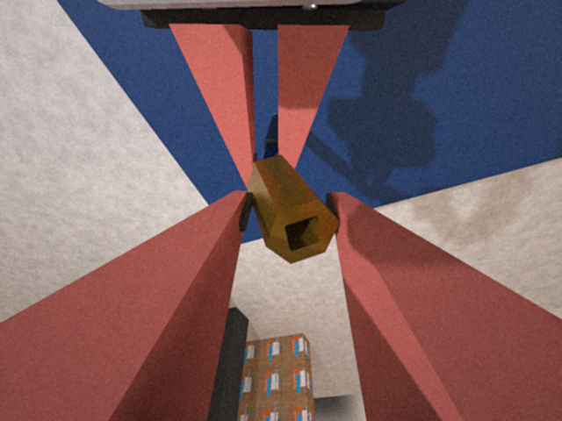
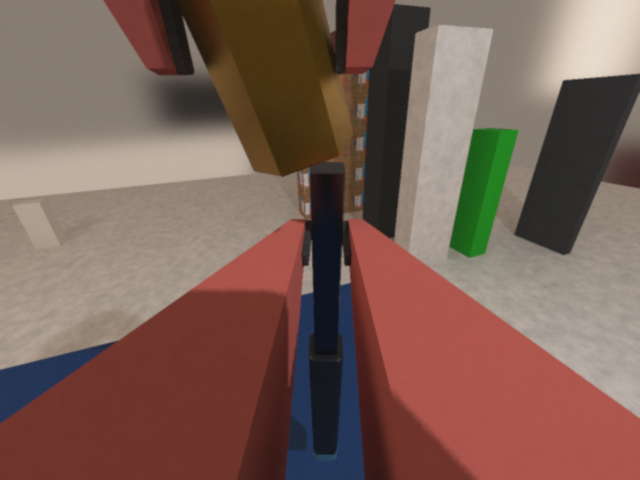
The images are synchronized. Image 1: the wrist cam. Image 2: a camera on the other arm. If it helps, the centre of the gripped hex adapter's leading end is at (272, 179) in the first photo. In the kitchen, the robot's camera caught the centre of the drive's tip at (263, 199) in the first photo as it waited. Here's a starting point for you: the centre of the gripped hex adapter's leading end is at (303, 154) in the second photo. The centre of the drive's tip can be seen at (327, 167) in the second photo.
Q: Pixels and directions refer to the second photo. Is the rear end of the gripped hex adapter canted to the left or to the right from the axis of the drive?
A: left
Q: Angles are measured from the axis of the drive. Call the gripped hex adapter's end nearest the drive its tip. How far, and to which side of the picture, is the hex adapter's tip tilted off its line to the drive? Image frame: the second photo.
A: 17° to the right
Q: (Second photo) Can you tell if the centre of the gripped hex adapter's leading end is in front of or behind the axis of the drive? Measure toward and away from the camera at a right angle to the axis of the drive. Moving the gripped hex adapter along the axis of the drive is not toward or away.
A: in front
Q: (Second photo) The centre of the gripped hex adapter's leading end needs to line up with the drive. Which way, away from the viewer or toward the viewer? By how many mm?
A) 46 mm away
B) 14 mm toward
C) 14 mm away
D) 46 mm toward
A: C
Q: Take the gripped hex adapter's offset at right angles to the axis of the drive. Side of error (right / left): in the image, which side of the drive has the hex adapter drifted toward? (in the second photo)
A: Left
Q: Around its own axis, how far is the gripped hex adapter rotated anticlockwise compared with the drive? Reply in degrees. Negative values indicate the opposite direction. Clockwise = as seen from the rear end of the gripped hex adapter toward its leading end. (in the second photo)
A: +11
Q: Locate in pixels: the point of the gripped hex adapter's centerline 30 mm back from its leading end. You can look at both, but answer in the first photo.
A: (293, 216)
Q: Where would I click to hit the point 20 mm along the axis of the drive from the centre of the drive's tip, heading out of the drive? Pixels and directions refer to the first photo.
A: (258, 223)
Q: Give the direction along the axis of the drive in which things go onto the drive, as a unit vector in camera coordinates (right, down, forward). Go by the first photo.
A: [0.04, -0.53, 0.85]
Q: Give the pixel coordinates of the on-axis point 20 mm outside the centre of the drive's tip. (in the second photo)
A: (328, 83)
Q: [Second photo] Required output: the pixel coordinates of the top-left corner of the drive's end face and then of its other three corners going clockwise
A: (310, 162), (343, 161), (345, 173), (309, 173)
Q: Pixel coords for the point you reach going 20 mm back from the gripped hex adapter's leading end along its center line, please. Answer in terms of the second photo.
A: (266, 45)
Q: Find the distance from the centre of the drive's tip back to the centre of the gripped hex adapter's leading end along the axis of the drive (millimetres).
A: 8 mm
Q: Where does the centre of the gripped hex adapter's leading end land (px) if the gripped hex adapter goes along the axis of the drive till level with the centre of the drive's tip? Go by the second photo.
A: (305, 187)
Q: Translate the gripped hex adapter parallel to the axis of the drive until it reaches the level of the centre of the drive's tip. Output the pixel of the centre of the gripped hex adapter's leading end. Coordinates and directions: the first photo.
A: (273, 172)
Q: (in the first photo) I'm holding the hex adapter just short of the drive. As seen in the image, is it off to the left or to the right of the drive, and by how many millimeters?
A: To the right, 3 mm
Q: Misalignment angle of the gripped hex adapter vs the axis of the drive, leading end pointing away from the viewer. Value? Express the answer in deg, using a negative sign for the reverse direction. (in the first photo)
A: +4
